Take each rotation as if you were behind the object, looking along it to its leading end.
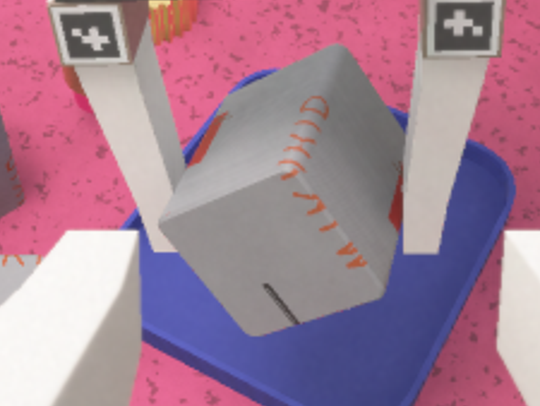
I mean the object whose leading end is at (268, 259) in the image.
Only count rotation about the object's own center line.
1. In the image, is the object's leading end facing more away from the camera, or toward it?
Toward
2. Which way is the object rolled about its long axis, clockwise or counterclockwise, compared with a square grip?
Clockwise
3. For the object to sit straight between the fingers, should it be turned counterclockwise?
Yes
